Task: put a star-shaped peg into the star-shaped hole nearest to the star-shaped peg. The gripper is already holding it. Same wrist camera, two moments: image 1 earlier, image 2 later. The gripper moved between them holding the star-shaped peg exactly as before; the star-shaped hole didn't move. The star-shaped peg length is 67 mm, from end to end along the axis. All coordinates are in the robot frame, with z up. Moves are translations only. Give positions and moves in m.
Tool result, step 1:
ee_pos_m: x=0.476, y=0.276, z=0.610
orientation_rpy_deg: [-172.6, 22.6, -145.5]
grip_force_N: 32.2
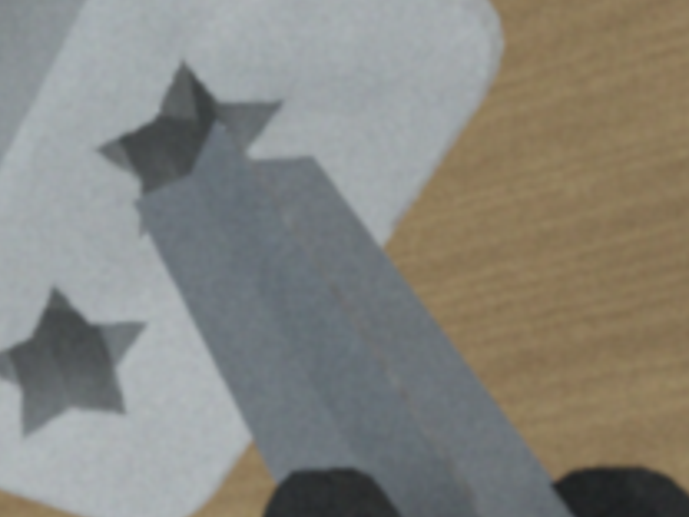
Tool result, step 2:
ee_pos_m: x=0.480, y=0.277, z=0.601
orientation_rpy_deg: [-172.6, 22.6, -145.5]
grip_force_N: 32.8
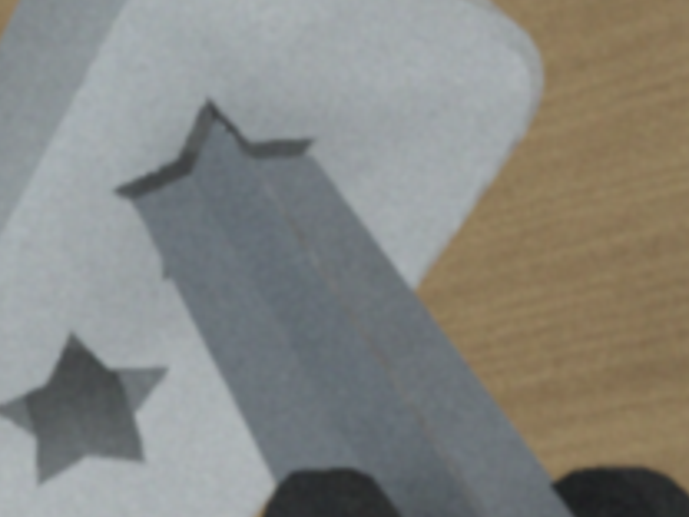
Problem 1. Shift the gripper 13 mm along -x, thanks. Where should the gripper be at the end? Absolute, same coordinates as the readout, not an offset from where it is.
x=0.467, y=0.277, z=0.601
